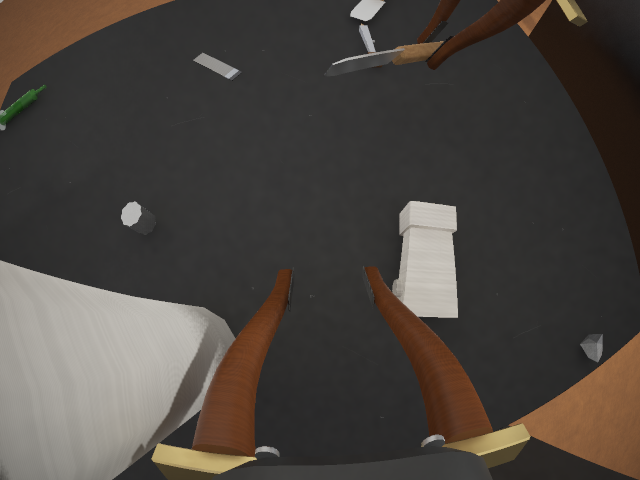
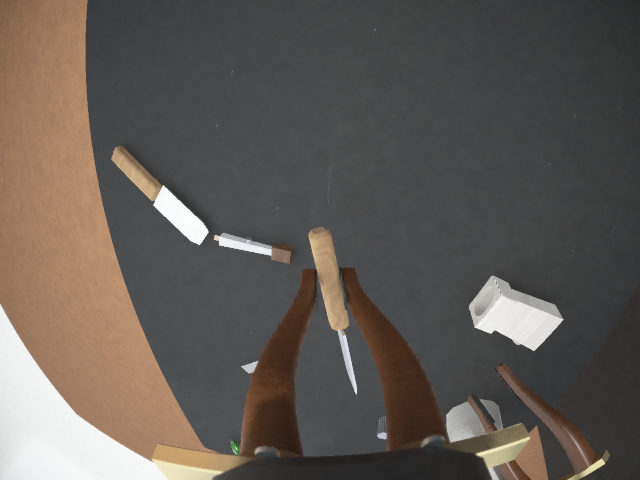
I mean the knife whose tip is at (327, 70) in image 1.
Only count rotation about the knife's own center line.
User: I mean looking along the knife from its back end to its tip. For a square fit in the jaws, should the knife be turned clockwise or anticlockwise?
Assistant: Clockwise
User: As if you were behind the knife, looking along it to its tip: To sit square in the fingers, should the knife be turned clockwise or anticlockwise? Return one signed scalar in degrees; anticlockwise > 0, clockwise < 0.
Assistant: -9
